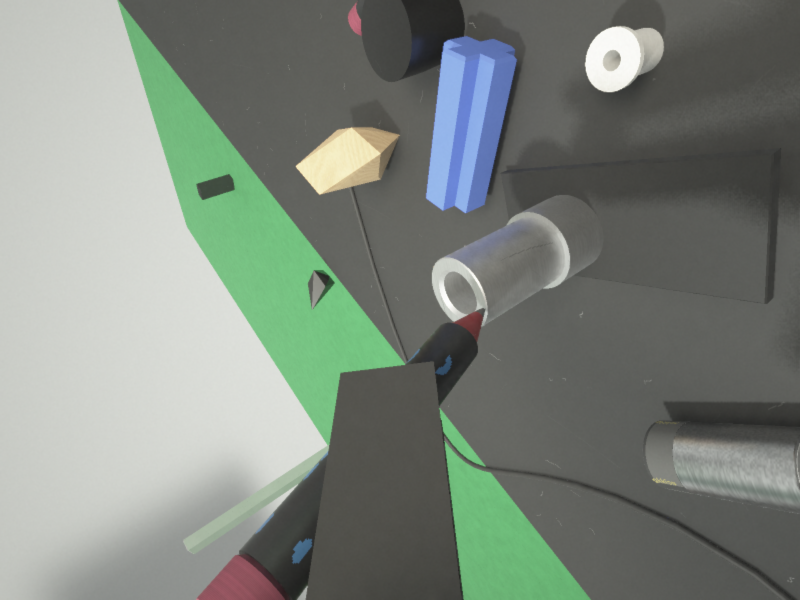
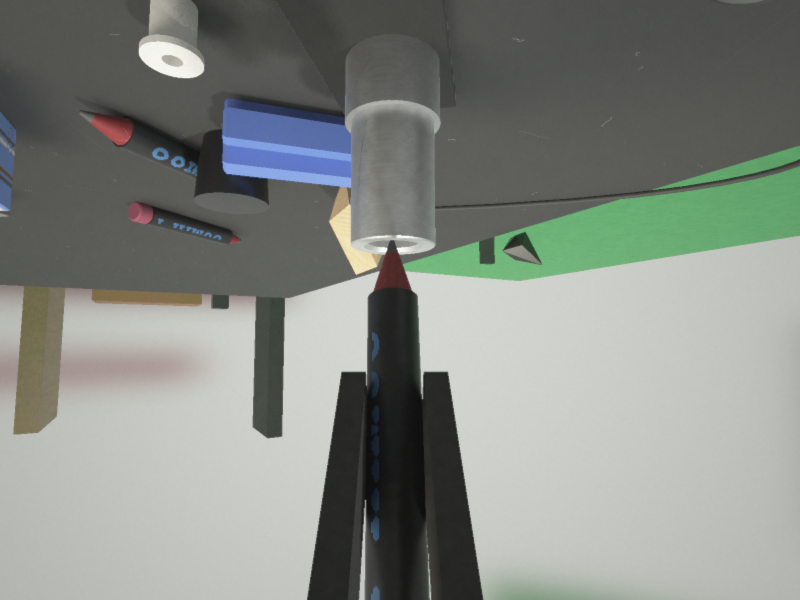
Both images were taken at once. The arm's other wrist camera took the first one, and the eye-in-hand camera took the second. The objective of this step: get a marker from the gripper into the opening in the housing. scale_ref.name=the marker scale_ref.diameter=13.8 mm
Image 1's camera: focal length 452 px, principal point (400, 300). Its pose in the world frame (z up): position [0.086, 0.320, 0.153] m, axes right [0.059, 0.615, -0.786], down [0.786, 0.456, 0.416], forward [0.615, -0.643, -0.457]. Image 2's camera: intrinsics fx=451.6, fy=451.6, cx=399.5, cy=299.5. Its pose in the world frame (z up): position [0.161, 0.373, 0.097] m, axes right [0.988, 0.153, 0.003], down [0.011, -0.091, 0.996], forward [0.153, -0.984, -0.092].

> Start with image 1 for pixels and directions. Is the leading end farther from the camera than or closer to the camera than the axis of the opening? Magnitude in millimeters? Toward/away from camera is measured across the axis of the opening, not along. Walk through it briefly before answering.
Image 1: leading end at (483, 309), opening at (457, 294)
Image 2: leading end at (391, 241), opening at (393, 246)
Let g be the gap along the axis, d the offset away from image 1's camera, and s the offset downward in image 1
s ≈ 8.5 mm
In image 1 it looks -4.8 mm out along the axis: 0.83 g + 0.56 d - 0.02 s = -4.8
In image 2 it looks -0.3 mm across the axis (right is positive): 0.66 d + 0.75 s = -0.3
Solving: g = 1.2 mm, d = -10.1 mm
=> 10.1 mm closer

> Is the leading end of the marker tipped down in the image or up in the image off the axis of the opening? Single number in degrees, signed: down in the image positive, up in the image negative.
-13

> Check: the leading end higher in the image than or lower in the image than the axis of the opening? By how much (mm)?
8.5 mm lower

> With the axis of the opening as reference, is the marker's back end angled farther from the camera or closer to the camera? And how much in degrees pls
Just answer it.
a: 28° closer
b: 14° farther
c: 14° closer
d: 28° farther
c
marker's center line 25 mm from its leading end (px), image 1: (445, 356)
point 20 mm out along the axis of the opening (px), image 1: (411, 320)
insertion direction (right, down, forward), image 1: [0.79, -0.42, 0.46]
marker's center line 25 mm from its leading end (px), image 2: (393, 321)
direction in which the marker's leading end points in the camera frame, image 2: [-0.02, -0.91, 0.41]
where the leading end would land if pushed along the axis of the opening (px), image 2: (391, 237)
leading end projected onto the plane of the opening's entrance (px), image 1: (485, 307)
